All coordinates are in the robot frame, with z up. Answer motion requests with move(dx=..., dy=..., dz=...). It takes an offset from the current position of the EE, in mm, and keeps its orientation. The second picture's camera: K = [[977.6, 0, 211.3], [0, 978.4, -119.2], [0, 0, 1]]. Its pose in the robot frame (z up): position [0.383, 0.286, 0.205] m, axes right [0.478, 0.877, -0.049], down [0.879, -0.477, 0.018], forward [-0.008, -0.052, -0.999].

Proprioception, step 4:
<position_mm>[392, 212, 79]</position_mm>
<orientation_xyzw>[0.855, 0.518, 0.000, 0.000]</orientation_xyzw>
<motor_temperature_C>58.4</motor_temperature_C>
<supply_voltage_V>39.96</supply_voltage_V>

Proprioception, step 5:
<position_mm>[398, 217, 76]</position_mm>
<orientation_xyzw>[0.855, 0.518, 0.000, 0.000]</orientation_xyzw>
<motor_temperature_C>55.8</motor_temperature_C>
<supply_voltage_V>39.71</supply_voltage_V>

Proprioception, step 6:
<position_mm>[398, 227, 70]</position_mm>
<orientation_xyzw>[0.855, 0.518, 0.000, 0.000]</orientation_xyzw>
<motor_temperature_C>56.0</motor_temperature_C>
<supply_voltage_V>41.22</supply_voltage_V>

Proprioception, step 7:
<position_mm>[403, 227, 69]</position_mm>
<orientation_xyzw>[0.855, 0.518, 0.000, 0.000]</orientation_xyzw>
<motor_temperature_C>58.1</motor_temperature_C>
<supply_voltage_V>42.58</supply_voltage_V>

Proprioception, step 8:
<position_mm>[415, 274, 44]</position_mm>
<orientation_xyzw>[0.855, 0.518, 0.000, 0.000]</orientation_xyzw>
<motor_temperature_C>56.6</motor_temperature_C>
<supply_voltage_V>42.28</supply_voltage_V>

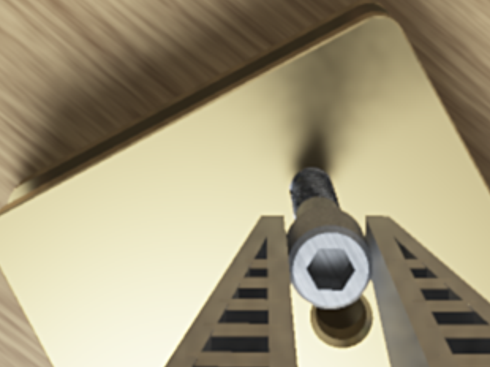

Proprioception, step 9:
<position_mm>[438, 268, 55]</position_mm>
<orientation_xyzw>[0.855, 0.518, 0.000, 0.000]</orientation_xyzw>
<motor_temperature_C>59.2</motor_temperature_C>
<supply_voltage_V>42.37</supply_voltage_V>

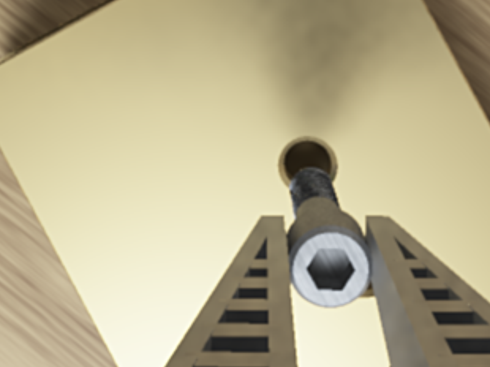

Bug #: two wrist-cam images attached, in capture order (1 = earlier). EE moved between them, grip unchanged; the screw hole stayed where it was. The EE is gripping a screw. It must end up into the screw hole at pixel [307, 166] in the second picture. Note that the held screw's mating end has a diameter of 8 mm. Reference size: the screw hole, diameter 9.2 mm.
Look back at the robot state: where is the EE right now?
[438, 268, 55]
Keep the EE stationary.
move(dx=0, dy=0, dz=0)
